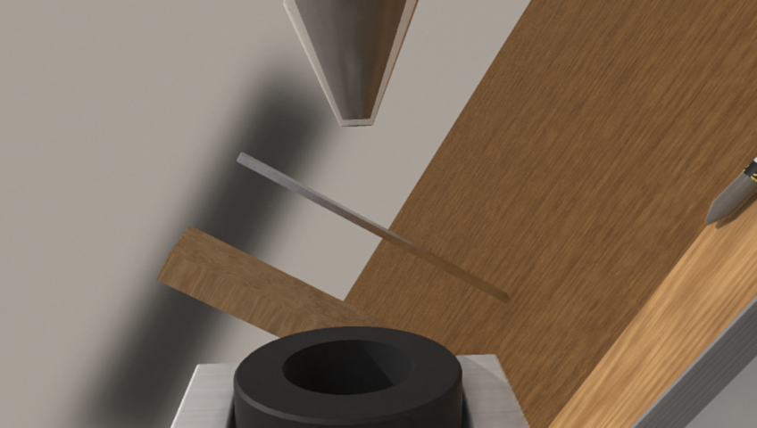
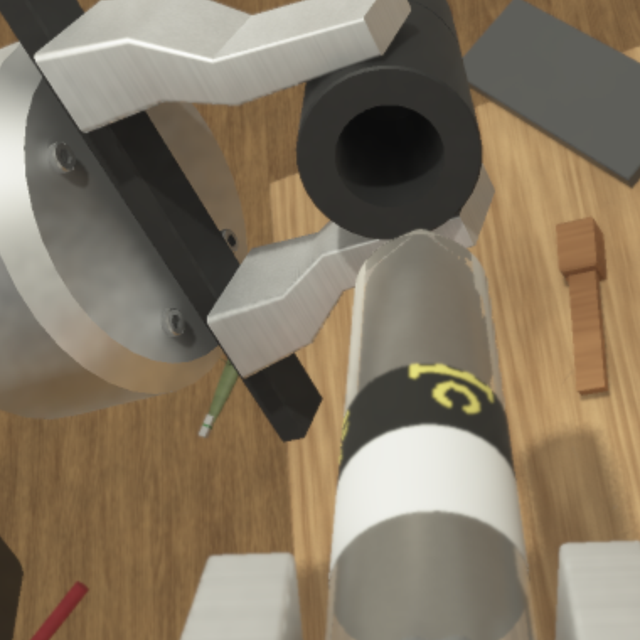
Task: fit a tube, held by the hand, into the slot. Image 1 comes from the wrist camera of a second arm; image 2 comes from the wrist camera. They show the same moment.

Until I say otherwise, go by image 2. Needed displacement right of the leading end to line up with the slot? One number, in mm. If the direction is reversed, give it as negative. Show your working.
Leading end at [420, 243], slot at [390, 157]
Gap along the axis ≈ 29.5 mm
Pushed straight in, it lands at [413, 157]
Its miss has a component of 23.2 px right
Scale that way ≈ 6.62 px/mm
Offset = 23.2 / 6.62 = 3.5 mm
Answer: -3.5
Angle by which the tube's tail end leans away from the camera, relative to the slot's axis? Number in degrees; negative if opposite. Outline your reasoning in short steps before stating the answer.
If it were straight, the tube would be seen about 26° from end-on
It's seen about 25° from end-on
Its tail end leans 26 - 25 = 1° closer to the camera, so its leading end points farther from the camera
Answer: -1
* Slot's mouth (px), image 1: [348, 364]
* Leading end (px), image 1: [356, 125]
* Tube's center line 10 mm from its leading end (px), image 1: [353, 41]
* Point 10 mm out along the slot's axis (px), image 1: [347, 287]
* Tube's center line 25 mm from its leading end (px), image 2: [423, 340]
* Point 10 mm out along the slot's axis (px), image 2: [391, 183]
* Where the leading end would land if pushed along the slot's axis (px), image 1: [360, 354]
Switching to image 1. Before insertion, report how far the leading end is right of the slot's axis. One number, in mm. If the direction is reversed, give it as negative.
1.5
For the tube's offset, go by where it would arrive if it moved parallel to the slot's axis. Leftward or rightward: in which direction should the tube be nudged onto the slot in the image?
Leftward
